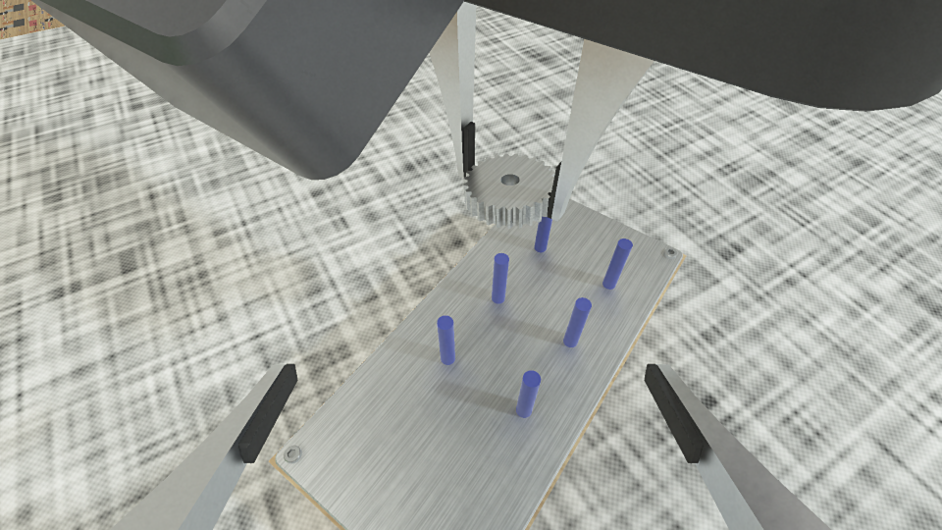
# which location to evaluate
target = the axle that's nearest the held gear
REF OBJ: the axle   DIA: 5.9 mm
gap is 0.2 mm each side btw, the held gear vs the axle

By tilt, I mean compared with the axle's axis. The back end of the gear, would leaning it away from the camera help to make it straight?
No
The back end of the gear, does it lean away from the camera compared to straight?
Yes
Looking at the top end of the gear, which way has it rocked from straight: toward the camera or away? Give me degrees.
Away from the camera, 5°
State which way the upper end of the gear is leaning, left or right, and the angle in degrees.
Left, 4 degrees
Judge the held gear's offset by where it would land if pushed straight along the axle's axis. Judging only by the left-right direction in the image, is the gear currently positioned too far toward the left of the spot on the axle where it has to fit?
No
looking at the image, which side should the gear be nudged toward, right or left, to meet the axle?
left
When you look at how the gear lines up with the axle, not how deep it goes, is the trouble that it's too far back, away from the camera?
Yes
